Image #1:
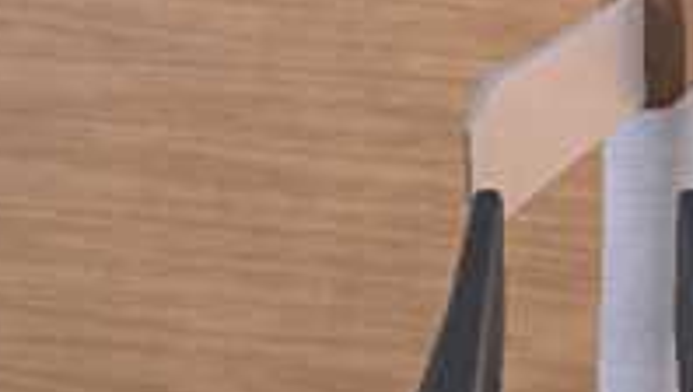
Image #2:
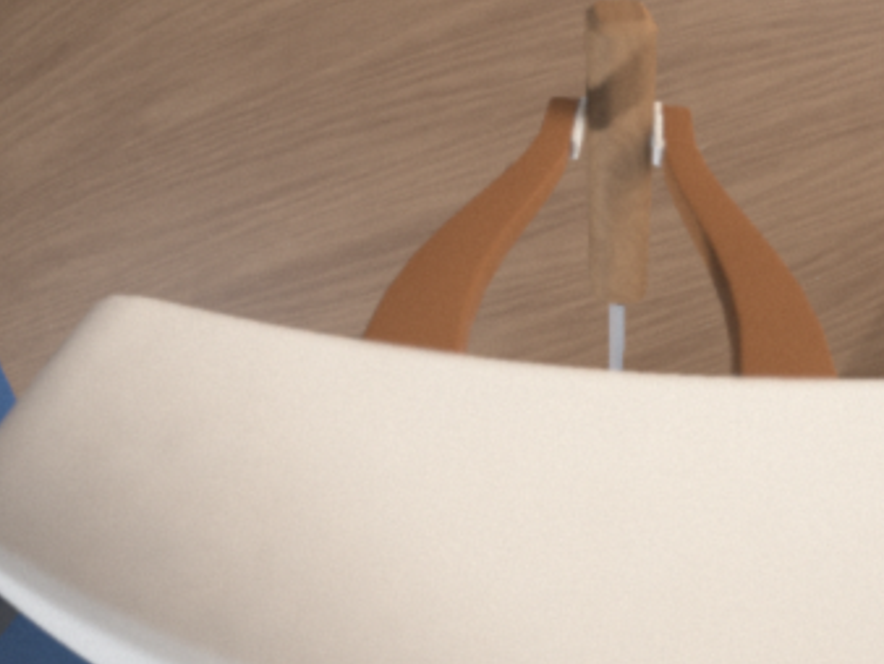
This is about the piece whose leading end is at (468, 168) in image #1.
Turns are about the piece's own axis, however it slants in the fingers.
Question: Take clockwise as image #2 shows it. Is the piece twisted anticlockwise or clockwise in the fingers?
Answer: Anticlockwise
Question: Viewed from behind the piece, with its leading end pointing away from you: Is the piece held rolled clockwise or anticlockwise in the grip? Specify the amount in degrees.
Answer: Anticlockwise, 9°
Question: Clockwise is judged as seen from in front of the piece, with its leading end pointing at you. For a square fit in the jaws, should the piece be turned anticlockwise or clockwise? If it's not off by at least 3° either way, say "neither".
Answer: Anticlockwise
